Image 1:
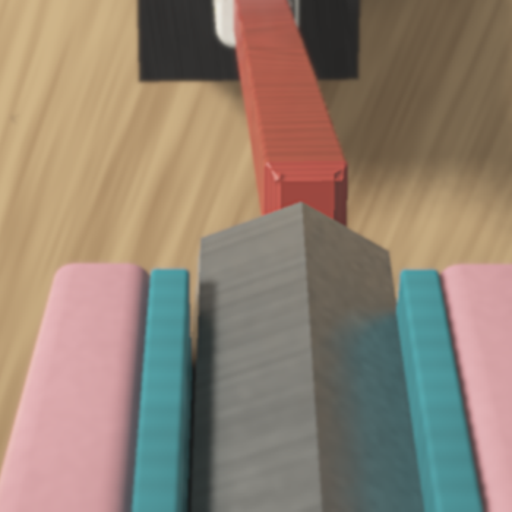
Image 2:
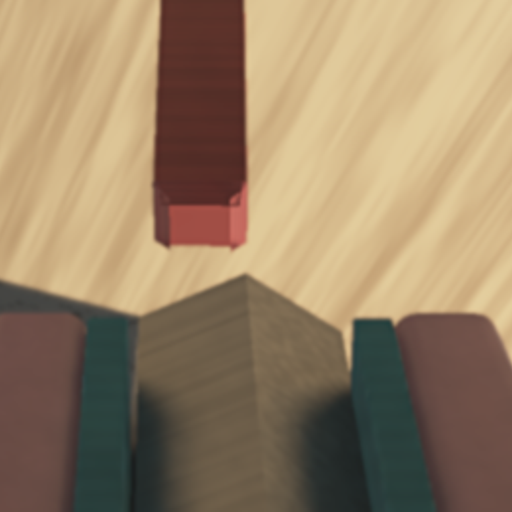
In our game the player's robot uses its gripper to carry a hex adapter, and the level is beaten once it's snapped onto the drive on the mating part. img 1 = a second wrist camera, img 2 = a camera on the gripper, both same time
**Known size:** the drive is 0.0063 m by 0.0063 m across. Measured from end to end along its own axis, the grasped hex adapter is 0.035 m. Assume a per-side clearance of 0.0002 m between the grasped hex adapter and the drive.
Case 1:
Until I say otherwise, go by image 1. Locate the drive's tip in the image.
(307, 206)
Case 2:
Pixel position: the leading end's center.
(288, 281)
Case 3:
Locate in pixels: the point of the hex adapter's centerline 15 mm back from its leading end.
(297, 463)
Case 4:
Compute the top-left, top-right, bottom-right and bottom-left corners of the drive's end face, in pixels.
(272, 173), (342, 172), (341, 238), (272, 239)
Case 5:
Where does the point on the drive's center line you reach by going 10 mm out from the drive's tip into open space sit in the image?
(320, 257)
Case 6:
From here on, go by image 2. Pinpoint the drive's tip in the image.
(200, 226)
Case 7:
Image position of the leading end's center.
(235, 371)
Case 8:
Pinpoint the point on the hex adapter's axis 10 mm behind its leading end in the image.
(242, 474)
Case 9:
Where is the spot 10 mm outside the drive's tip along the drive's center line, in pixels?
(198, 348)
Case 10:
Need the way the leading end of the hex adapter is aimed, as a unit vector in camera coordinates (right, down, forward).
[0.06, -0.33, 0.94]
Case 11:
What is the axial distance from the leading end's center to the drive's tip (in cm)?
1.2 cm
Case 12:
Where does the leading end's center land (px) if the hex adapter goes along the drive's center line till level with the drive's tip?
(234, 219)
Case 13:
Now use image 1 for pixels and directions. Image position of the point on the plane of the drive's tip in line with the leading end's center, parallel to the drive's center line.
(277, 216)
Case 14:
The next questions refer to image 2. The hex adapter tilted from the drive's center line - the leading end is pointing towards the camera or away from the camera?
Away
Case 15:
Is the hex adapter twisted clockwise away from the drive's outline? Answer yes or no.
No
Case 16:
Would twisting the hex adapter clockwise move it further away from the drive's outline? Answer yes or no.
No
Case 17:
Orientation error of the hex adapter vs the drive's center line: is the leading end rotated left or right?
Left
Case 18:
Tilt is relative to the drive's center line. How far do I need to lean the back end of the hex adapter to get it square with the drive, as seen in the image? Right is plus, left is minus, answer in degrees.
-2°
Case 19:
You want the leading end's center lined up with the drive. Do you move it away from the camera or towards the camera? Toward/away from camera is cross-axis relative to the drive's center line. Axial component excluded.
Away
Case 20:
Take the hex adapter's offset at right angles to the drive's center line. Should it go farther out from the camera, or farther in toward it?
Farther out from the camera, 1 mm.
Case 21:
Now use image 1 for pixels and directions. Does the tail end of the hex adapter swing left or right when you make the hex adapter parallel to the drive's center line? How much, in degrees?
Right, 6°
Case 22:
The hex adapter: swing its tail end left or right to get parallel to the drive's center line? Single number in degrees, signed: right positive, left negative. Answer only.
+6
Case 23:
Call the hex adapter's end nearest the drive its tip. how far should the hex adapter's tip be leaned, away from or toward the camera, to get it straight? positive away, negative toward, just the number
+19°
